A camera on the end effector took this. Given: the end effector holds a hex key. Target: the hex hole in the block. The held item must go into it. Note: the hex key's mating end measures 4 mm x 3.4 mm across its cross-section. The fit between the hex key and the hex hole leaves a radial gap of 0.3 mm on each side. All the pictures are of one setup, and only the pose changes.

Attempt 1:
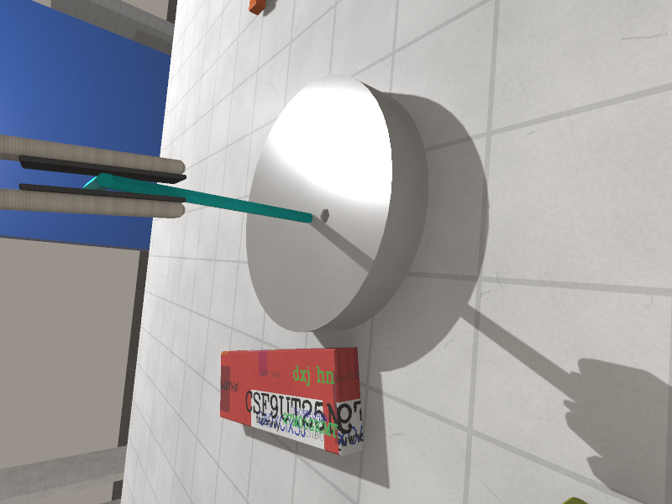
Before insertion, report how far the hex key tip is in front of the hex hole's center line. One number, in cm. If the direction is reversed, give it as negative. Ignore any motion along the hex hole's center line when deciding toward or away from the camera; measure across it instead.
-0.84
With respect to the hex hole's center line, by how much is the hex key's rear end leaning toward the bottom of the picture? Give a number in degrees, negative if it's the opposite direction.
0
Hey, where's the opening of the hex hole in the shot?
(324, 216)
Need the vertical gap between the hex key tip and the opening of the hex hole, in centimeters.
0.02

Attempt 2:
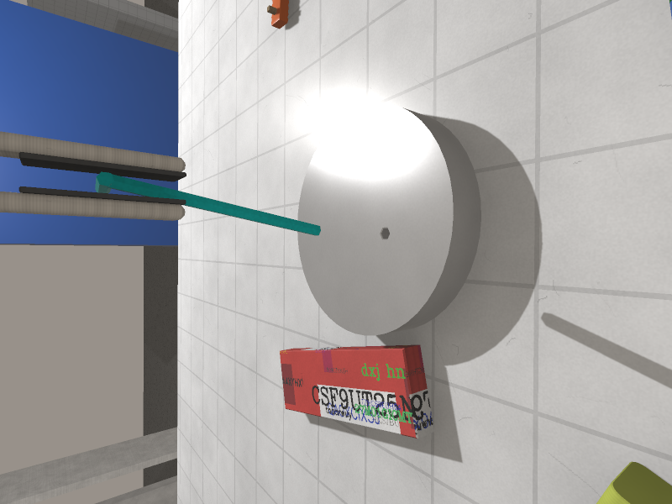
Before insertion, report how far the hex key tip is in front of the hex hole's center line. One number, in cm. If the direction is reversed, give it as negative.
-0.38
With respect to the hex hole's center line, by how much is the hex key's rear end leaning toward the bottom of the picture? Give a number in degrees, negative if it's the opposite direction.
-10
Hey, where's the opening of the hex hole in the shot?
(384, 233)
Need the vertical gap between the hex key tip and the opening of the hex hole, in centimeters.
2.87

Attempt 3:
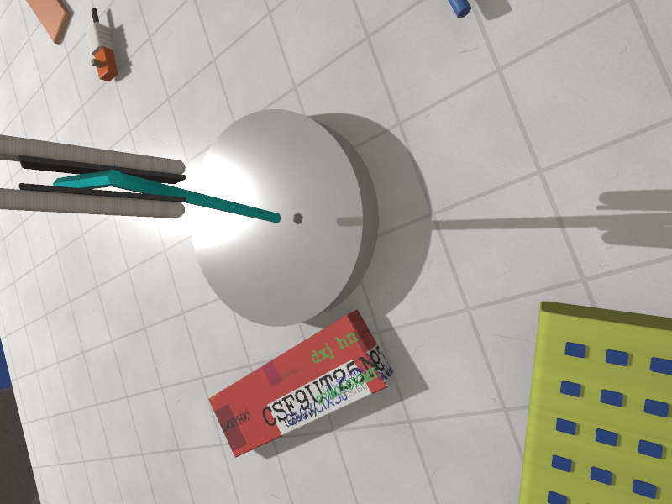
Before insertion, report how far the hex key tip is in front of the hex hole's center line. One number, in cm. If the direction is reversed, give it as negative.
+0.03
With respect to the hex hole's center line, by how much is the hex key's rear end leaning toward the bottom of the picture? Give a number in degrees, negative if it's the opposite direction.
-8
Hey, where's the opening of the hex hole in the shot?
(298, 218)
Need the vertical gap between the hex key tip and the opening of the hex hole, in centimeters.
1.44
